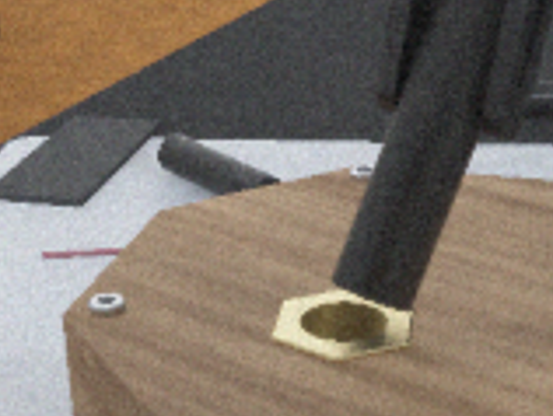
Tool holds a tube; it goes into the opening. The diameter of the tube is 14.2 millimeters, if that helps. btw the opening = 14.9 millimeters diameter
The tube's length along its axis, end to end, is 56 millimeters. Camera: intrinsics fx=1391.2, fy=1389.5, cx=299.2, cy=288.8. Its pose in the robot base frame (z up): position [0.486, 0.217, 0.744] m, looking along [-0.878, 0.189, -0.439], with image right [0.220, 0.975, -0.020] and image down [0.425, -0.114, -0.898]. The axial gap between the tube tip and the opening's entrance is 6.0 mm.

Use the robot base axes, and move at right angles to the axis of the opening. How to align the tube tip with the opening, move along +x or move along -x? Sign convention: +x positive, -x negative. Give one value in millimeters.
-3.5
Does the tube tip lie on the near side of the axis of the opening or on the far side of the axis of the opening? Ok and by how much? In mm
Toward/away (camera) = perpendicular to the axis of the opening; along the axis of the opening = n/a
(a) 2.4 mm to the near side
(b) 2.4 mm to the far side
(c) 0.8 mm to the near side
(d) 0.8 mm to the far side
a
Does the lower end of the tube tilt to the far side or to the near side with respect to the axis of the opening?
Near side
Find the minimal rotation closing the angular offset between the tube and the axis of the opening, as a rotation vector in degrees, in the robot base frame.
[25, 10, 0]
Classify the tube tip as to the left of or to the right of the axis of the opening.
Right
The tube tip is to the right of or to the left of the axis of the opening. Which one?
Right
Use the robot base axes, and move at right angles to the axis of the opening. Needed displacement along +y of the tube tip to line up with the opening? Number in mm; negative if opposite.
-3.7
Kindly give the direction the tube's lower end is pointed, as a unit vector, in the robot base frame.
[0.17, -0.42, -0.89]
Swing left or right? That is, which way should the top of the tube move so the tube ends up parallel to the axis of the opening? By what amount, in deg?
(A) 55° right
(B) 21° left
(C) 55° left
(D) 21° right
B
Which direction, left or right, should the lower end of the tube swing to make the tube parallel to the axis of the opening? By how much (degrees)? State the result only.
Right, 21°
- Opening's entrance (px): [343, 321]
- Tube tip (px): [370, 295]
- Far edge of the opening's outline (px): [343, 301]
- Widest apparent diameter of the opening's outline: 89 px
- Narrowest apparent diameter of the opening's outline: 41 px
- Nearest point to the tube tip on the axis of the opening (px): [343, 288]
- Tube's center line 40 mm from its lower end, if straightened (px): [371, 59]
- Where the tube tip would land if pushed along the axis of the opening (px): [370, 327]
